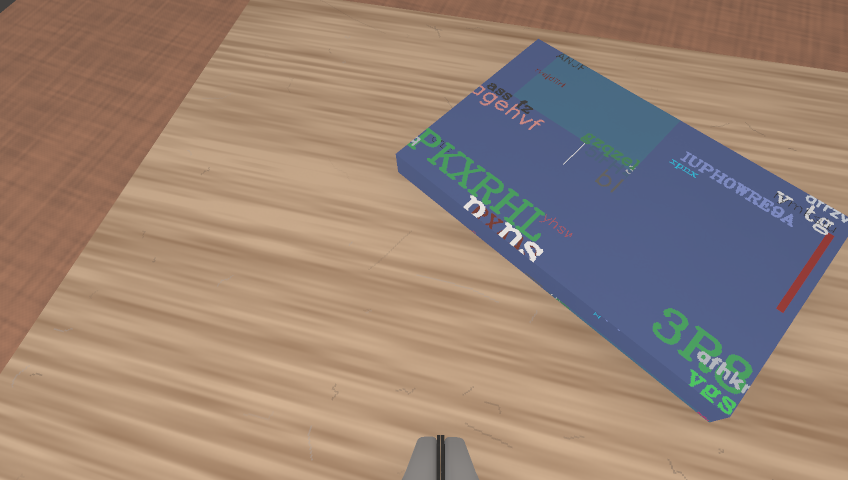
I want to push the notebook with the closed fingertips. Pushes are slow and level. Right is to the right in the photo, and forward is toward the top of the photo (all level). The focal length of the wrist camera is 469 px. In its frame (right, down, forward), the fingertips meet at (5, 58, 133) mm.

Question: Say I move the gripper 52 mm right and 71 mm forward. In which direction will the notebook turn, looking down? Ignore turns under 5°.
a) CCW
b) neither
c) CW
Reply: b

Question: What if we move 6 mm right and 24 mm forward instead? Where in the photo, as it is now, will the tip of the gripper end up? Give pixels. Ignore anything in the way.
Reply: (460, 359)

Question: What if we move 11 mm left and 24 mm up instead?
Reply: (394, 437)
